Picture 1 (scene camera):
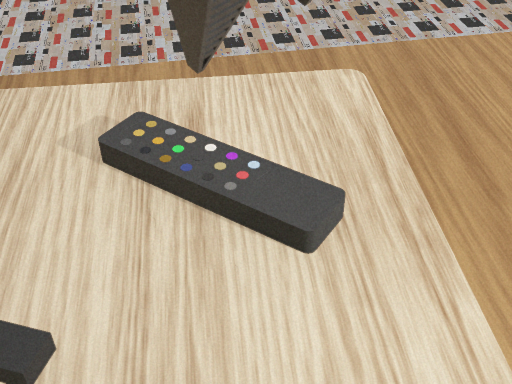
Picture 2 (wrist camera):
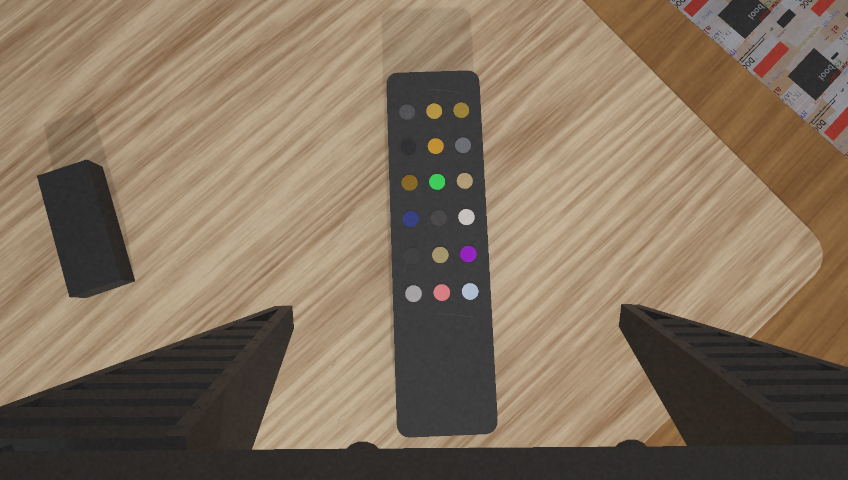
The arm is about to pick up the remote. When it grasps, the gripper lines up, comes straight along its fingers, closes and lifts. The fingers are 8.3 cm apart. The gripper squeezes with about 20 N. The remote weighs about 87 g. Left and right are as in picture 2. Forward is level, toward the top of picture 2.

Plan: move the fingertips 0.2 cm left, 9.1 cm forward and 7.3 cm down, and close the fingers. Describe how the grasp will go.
The fingers miss it, and close on air.

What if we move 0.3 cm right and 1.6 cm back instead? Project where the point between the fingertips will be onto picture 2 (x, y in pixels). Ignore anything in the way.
[470, 378]

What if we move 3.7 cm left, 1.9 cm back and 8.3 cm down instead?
[349, 362]
